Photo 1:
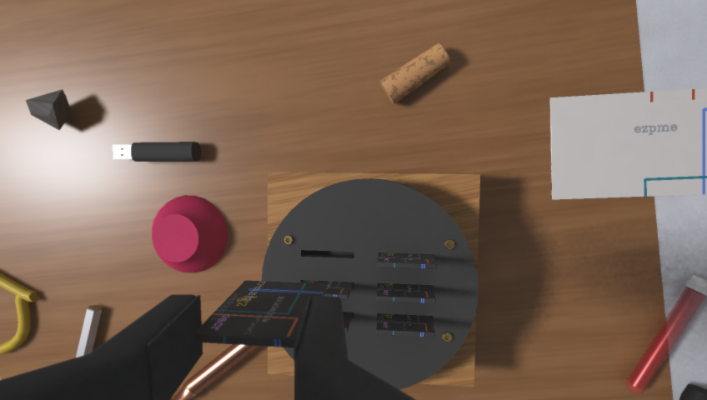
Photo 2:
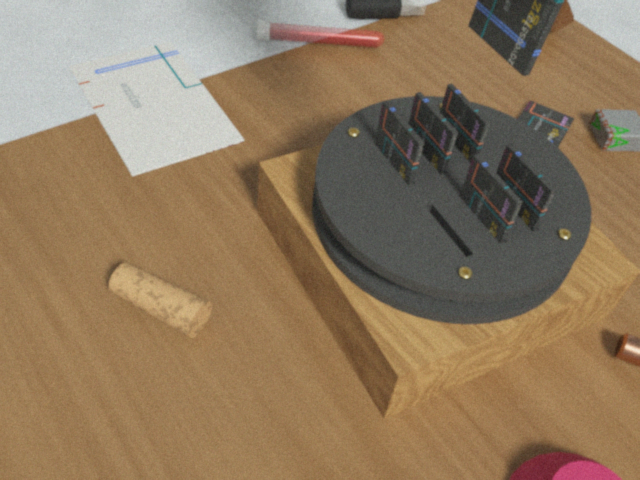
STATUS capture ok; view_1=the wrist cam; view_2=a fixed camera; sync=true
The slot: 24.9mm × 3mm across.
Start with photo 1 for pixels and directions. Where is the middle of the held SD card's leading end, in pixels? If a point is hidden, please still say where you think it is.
[285, 285]
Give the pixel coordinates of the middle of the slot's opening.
[327, 254]
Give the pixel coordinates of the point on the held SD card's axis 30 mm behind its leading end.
[250, 336]
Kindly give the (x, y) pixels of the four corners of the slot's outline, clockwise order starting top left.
[300, 250], [354, 251], [354, 258], [300, 256]
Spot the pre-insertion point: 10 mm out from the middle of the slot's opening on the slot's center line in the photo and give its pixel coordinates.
[323, 258]
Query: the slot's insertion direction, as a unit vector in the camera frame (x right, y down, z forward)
[0.11, -0.06, 0.99]
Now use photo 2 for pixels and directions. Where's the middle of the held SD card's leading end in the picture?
[497, 50]
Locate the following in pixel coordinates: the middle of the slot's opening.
[448, 229]
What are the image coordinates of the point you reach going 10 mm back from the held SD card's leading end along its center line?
[511, 15]
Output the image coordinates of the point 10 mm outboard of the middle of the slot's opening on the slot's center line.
[455, 209]
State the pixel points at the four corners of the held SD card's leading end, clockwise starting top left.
[467, 26], [473, 25], [529, 75], [522, 76]
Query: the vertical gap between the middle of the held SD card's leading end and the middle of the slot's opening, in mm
71.9 mm
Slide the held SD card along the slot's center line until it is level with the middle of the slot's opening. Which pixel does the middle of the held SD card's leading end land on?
[437, 232]
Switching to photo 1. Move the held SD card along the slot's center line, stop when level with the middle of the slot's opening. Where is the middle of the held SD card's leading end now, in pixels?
[327, 244]
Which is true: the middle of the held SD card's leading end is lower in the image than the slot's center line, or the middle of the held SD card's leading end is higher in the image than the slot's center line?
Higher
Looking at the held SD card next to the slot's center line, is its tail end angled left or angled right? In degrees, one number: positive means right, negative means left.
0
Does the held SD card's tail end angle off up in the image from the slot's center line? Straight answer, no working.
No
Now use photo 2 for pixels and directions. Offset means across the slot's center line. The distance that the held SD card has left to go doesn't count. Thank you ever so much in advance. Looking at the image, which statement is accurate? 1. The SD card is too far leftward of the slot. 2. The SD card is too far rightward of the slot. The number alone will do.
1
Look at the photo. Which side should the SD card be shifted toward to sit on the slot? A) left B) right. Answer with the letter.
B
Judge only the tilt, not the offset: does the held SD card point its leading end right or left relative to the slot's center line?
Left
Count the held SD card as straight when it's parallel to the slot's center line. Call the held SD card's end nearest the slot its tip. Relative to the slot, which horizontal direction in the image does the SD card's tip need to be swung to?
Right
